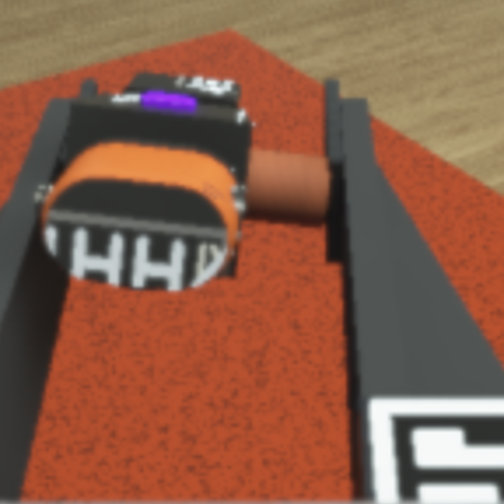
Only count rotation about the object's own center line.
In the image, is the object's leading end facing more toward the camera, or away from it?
away
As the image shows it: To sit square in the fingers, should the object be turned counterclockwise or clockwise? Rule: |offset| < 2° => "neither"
counterclockwise
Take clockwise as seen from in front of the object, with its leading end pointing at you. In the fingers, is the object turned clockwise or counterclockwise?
counterclockwise
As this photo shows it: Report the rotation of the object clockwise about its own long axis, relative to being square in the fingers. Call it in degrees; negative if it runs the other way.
7
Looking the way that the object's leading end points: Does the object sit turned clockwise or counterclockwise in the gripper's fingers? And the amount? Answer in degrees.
clockwise, 7°
